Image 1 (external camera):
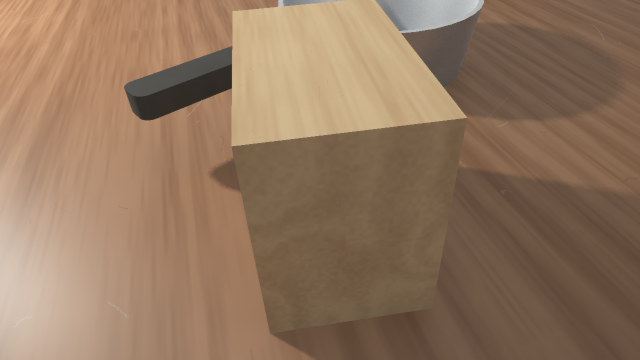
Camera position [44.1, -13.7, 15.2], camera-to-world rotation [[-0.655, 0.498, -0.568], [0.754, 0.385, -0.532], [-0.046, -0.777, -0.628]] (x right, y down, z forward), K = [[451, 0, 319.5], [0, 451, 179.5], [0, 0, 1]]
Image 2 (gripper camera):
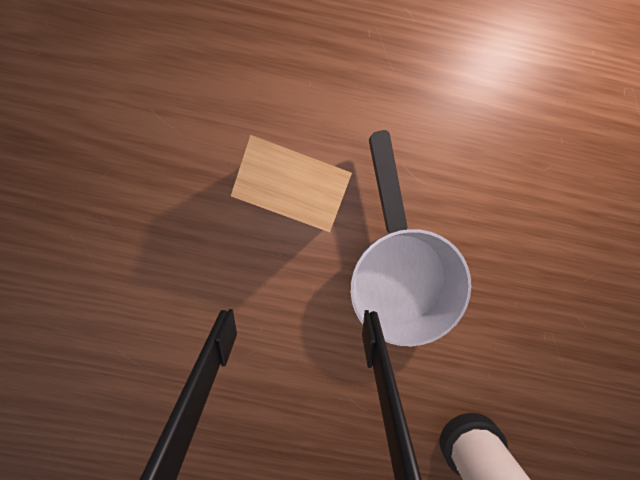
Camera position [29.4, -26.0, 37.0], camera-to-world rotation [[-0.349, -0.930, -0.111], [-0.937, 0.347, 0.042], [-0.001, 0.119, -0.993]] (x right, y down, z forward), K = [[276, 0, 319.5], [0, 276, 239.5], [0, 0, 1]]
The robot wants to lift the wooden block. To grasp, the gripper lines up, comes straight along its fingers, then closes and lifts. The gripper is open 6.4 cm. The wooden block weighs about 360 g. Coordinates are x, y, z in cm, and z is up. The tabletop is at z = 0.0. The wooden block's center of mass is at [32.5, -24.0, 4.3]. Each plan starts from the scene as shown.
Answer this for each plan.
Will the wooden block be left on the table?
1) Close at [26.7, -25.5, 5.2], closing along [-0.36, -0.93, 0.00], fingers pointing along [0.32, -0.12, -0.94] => Yes.
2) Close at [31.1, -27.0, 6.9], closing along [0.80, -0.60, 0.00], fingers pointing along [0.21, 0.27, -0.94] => Yes.
